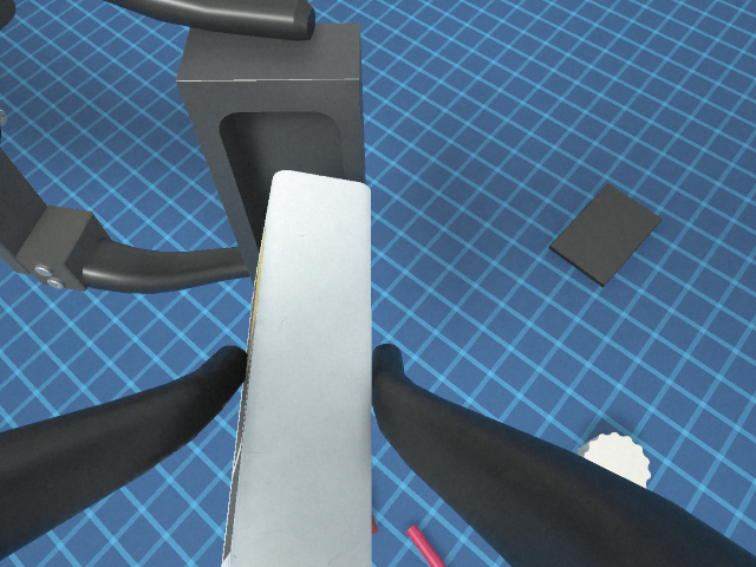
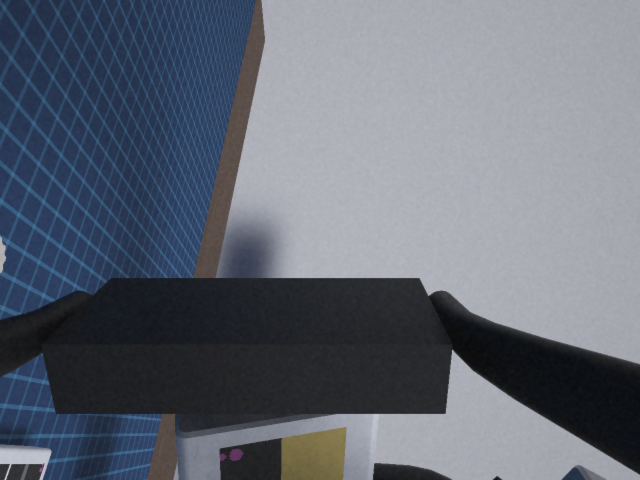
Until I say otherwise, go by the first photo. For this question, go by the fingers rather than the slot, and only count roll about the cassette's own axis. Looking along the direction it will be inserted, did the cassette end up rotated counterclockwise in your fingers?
No

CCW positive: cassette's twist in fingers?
-16°

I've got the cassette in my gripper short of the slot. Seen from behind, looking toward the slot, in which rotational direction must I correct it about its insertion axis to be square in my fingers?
Counter-clockwise

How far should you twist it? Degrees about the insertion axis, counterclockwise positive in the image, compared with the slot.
+16

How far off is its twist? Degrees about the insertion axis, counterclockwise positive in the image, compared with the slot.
-16

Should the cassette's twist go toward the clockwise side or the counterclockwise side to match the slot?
counterclockwise

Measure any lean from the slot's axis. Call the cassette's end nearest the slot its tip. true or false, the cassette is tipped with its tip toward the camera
true

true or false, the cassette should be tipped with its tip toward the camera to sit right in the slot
false

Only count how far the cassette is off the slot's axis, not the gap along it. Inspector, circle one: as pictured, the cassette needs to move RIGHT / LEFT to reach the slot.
Left

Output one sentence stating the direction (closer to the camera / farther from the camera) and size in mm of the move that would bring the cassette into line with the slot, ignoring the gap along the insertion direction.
Move it 1.6 mm closer to the camera.

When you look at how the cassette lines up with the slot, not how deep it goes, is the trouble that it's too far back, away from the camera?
Yes
